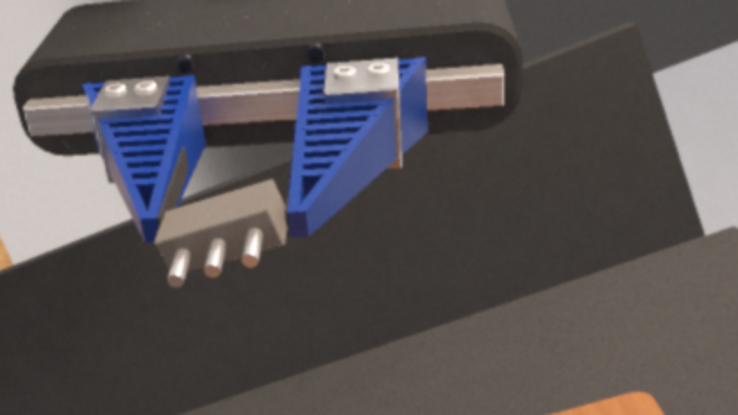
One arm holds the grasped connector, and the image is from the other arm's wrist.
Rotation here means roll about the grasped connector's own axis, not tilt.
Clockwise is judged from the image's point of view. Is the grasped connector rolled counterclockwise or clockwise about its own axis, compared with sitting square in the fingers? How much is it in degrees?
Counterclockwise, 16 deg
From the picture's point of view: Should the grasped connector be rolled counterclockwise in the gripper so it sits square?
No
